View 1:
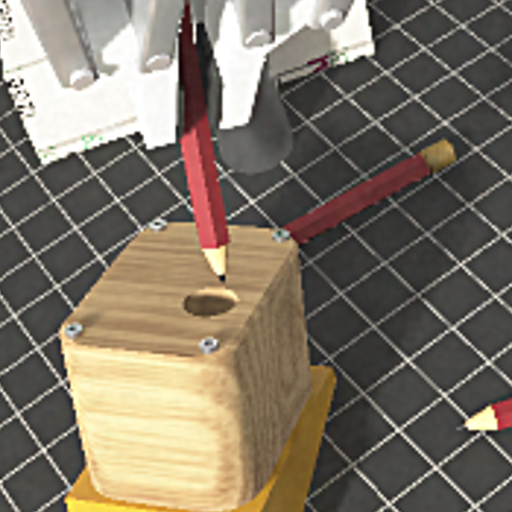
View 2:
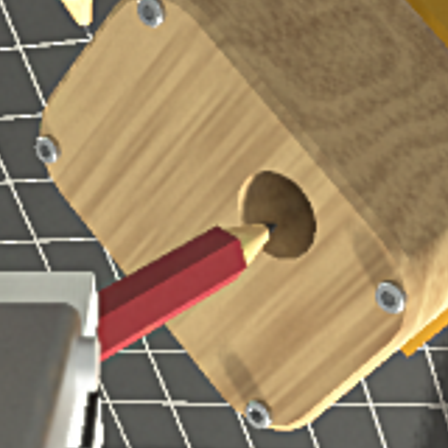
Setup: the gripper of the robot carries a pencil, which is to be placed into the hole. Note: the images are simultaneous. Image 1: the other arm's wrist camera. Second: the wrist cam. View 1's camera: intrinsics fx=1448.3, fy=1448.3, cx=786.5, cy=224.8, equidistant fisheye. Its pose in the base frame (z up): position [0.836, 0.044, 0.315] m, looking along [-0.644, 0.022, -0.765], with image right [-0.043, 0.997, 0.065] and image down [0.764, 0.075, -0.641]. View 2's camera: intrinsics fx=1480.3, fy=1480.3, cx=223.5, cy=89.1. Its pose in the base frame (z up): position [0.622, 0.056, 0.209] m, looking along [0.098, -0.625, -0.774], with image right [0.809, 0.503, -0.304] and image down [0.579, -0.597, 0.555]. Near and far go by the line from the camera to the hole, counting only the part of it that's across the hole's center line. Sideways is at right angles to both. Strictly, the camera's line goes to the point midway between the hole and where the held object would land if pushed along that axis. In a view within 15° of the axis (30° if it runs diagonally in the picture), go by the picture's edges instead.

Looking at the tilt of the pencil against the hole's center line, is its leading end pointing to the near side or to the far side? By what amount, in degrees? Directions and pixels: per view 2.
6 deg to the near side

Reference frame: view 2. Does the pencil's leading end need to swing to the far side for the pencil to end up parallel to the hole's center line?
Yes

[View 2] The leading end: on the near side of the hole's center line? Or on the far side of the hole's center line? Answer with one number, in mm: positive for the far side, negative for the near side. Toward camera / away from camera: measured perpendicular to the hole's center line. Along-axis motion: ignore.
-4.8

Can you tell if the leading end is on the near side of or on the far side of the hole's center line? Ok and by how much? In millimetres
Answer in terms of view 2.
4.8 mm to the near side
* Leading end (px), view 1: (222, 281)
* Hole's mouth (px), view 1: (210, 302)
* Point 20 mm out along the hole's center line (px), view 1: (200, 222)
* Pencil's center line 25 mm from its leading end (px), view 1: (202, 177)
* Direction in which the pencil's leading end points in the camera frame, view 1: [0.02, 0.91, 0.42]
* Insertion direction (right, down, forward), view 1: [-0.08, 0.89, 0.46]
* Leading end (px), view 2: (274, 224)
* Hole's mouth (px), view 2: (276, 215)
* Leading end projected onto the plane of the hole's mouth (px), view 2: (302, 206)
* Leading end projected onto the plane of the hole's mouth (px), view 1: (226, 307)

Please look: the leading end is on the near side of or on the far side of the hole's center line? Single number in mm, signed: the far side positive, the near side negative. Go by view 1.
-3.5

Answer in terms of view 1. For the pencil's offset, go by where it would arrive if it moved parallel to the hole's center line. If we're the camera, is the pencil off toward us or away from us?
toward us
